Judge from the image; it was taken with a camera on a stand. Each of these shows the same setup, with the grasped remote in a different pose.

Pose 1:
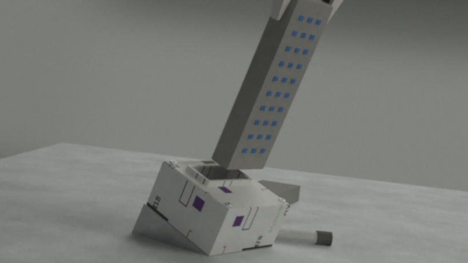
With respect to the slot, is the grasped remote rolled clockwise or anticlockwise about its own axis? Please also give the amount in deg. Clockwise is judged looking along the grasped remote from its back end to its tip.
0 degrees

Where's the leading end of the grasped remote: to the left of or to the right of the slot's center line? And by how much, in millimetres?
9 mm right

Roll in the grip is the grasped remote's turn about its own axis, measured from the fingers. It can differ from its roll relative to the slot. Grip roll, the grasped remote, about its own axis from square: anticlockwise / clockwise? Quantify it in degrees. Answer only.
0 degrees
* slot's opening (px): [220, 172]
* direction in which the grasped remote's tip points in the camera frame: [-0.37, 0.88, 0.29]

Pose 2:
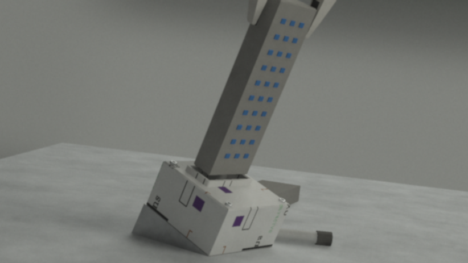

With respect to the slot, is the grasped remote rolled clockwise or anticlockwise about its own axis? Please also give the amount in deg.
0 degrees

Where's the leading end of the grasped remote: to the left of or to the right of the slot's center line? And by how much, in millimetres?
1 mm left

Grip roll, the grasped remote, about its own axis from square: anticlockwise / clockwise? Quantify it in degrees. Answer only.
11 degrees anticlockwise
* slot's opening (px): [220, 172]
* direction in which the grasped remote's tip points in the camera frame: [-0.37, 0.89, 0.28]

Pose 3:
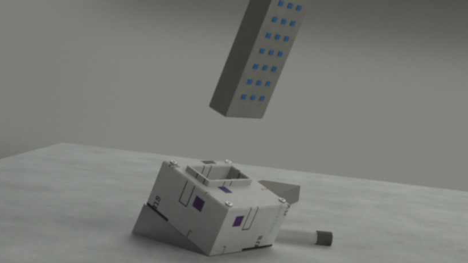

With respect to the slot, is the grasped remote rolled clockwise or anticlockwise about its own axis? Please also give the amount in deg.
1 degree anticlockwise

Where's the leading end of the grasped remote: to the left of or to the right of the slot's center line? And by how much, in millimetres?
7 mm left
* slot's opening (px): [220, 172]
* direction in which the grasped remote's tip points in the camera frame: [-0.36, 0.89, 0.28]

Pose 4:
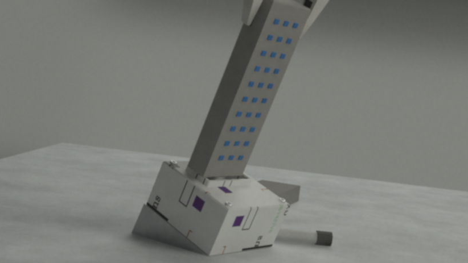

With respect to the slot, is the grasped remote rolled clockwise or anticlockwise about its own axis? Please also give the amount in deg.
1 degree clockwise

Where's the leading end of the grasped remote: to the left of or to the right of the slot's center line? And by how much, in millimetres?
4 mm left

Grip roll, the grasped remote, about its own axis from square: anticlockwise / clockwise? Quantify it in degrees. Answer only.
8 degrees anticlockwise
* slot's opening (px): [220, 172]
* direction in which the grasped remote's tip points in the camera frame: [-0.36, 0.89, 0.29]

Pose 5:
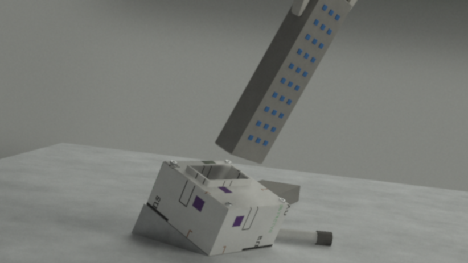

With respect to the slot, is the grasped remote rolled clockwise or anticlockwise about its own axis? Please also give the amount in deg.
2 degrees anticlockwise

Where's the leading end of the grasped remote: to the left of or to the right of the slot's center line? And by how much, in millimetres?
7 mm right

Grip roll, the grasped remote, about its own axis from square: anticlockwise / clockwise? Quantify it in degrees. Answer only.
0 degrees
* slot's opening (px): [220, 172]
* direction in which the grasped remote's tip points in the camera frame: [-0.49, 0.86, 0.12]
